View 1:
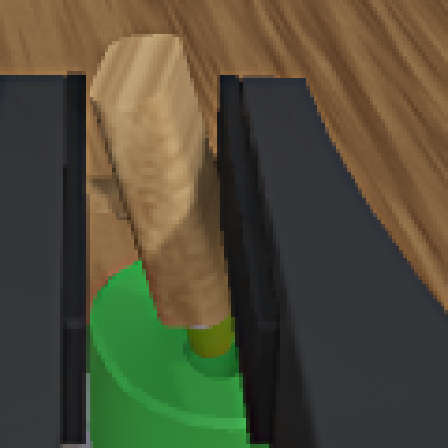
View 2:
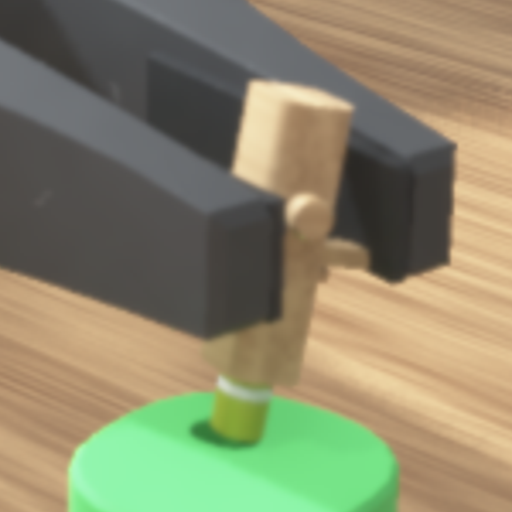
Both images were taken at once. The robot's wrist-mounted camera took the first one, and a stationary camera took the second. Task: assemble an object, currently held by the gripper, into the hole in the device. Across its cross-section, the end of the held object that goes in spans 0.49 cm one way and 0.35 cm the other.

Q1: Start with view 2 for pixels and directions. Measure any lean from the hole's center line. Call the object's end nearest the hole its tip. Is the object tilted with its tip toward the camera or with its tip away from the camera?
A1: It's tilted 13° with its tip toward the camera.
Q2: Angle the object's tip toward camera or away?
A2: away
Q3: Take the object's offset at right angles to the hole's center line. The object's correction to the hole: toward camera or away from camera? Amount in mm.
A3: Away from camera, 1.0 mm.
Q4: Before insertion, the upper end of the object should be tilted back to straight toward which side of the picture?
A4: Left
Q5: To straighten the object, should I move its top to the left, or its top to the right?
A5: Top to the left
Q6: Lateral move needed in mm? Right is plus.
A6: -0.8 mm
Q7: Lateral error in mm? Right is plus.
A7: 0.8 mm
